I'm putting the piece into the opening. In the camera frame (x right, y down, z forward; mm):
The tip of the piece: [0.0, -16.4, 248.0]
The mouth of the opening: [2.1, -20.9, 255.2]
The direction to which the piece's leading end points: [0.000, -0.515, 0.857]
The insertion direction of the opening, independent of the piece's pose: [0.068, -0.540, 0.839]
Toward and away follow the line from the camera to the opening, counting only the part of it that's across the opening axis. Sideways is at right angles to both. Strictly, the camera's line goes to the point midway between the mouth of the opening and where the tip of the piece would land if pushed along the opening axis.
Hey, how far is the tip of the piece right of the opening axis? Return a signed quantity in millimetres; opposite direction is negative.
-1.5

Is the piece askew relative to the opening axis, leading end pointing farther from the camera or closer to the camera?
farther

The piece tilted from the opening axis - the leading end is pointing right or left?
left
